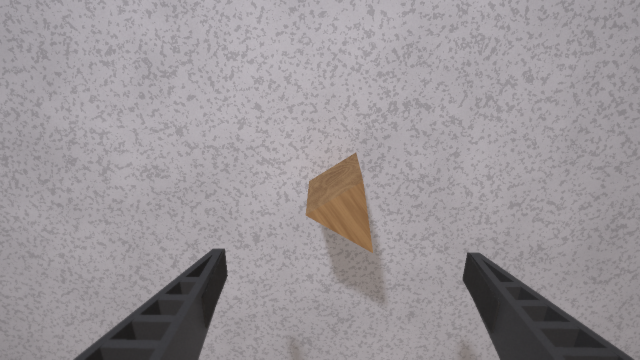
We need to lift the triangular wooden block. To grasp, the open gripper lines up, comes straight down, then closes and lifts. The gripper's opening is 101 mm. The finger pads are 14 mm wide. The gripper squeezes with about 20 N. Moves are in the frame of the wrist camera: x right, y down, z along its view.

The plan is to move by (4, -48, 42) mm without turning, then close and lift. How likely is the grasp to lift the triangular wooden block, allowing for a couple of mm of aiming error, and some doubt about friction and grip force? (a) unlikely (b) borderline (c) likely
b
